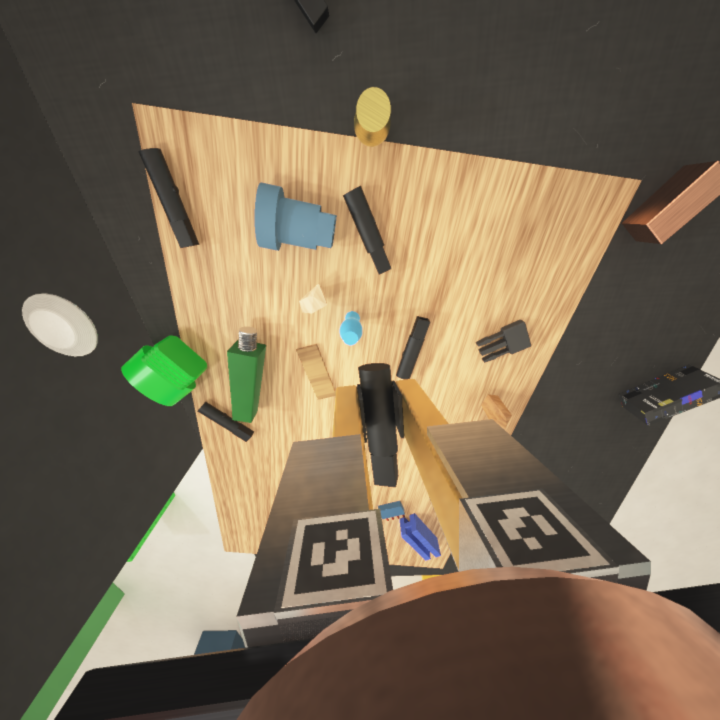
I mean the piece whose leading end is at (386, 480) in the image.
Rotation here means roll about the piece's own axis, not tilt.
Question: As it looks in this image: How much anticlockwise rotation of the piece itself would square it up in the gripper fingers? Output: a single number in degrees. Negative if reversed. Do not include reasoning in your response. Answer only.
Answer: 19
